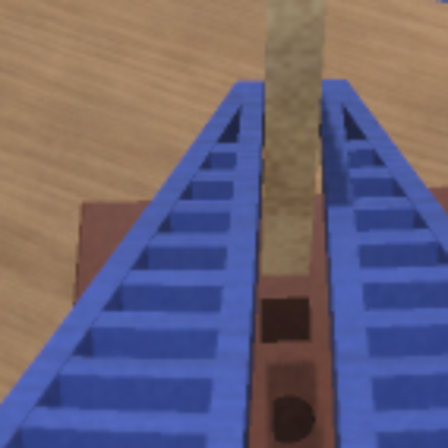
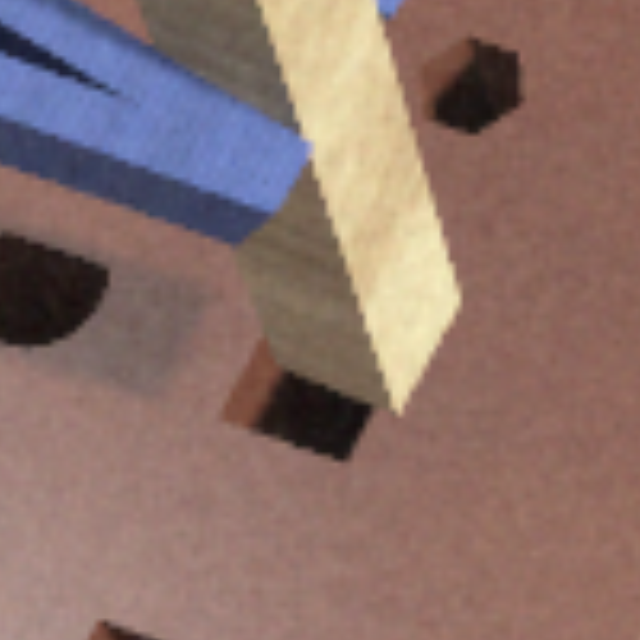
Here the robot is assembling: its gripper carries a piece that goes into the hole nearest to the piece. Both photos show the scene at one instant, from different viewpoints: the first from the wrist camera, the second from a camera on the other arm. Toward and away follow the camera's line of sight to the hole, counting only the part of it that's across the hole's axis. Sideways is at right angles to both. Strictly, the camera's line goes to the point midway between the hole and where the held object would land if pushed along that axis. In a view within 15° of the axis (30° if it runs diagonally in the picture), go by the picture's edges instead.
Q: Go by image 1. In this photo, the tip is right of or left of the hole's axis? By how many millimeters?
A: right, 0.1 mm
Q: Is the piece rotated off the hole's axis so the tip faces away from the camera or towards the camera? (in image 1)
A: towards
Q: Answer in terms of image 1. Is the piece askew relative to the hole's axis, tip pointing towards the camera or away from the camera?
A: towards
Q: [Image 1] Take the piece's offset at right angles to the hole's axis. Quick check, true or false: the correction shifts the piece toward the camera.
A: True
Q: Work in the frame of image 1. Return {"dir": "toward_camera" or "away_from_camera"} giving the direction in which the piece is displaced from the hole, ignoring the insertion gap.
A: {"dir": "away_from_camera"}
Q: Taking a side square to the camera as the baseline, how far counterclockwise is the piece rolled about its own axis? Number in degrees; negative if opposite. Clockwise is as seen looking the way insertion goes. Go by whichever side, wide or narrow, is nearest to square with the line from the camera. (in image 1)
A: +2
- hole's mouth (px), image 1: (285, 319)
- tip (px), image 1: (285, 256)
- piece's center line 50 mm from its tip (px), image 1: (293, 60)
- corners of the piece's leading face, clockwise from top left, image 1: (262, 237), (308, 237), (309, 275), (262, 274)
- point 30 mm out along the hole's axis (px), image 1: (284, 237)
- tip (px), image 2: (369, 332)
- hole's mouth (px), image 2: (314, 379)
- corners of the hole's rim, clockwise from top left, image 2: (283, 296), (411, 340), (346, 464), (217, 418)
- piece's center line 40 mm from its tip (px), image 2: (276, 55)
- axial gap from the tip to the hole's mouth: 12.2 mm
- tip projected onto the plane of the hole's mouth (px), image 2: (406, 416)
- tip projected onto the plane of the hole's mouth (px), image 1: (285, 288)
